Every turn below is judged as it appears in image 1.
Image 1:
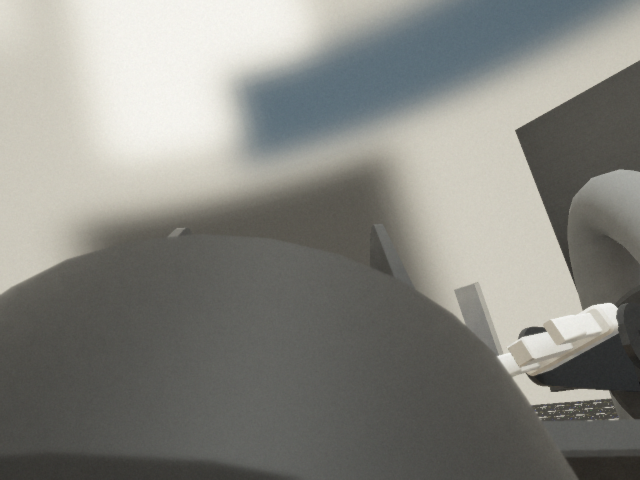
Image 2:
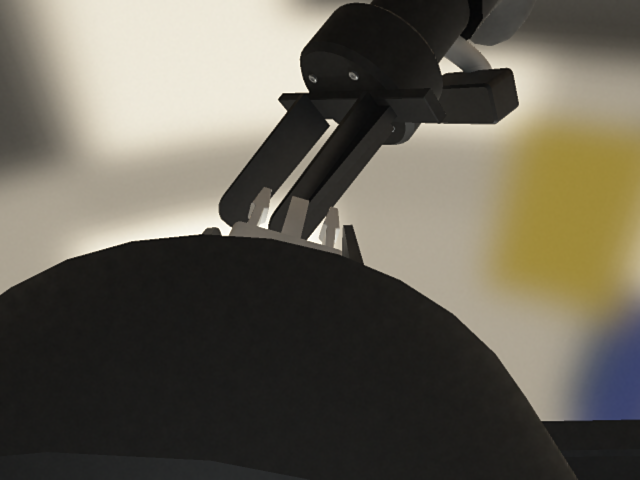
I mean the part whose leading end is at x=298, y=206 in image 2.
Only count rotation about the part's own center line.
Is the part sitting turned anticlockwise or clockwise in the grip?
anticlockwise
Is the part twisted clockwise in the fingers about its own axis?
no
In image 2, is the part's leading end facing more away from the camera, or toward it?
away
